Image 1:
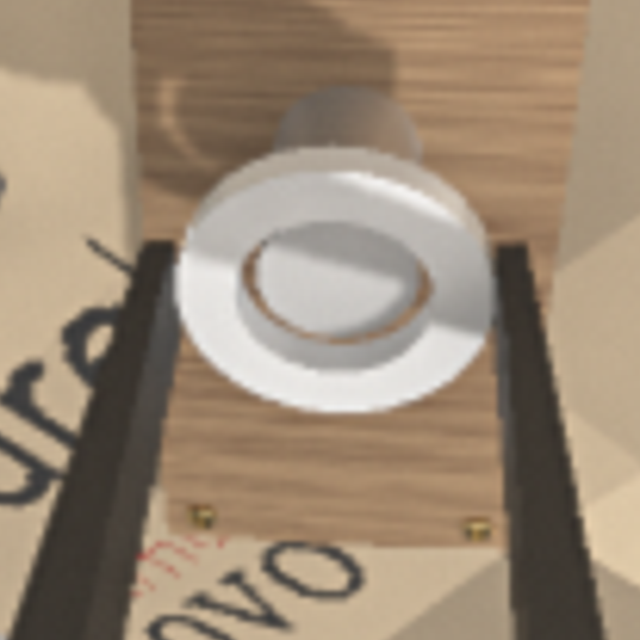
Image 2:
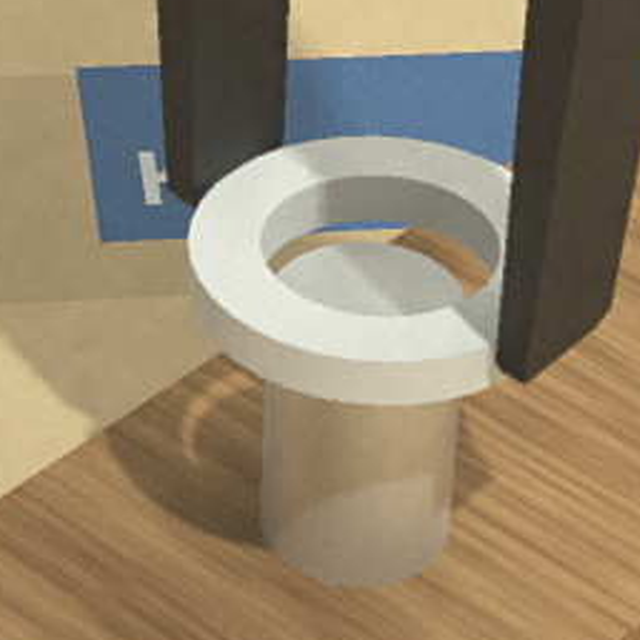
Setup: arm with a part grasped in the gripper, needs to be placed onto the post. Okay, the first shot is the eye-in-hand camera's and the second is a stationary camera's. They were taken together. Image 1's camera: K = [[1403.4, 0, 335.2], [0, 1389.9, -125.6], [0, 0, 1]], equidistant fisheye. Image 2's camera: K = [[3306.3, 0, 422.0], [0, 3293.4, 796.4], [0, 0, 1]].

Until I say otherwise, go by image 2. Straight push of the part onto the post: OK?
Yes. It's lined up and straight, so guide it straight on.
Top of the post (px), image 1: x=337, y=278
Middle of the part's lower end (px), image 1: x=337, y=271
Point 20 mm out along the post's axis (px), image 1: x=328, y=415
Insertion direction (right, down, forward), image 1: [0.04, -0.39, 0.92]
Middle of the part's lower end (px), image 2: x=378, y=290
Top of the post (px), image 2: x=367, y=302
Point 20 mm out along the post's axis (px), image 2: x=378, y=101
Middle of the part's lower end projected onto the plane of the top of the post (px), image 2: x=377, y=295
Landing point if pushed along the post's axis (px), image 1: x=337, y=268
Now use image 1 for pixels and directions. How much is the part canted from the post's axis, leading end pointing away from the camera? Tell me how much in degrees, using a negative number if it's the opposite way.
1
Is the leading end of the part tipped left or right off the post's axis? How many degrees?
Right, 1 deg
